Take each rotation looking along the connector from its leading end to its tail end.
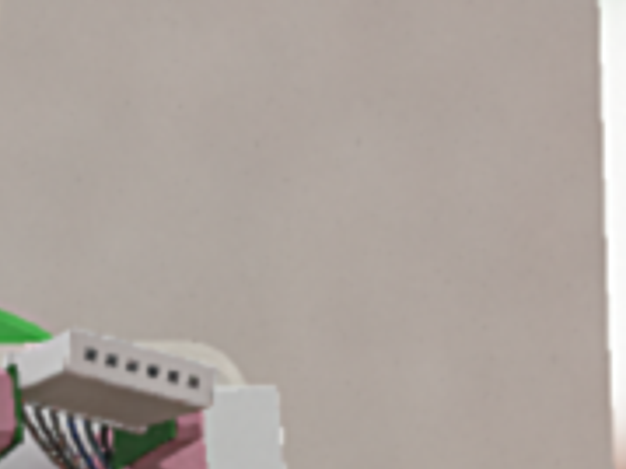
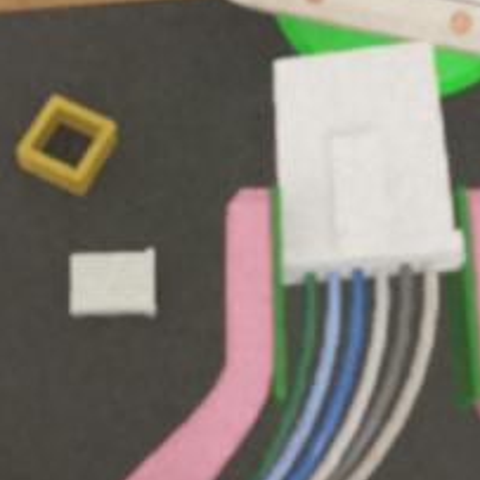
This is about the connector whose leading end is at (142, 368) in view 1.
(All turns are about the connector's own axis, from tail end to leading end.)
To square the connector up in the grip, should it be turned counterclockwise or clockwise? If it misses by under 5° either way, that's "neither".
counterclockwise
